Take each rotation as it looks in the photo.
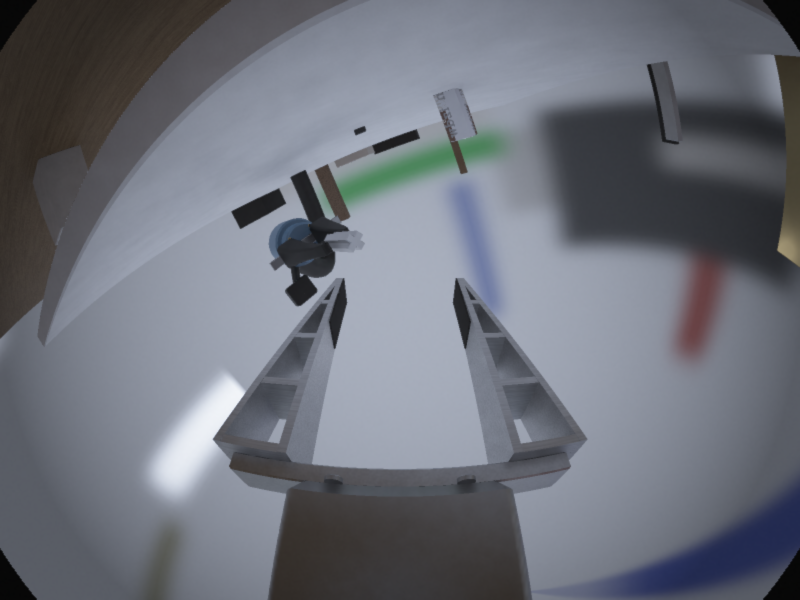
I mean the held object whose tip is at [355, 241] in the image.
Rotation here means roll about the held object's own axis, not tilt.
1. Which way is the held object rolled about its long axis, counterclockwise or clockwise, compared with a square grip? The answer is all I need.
counterclockwise
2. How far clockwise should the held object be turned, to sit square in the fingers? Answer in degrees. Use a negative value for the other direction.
28
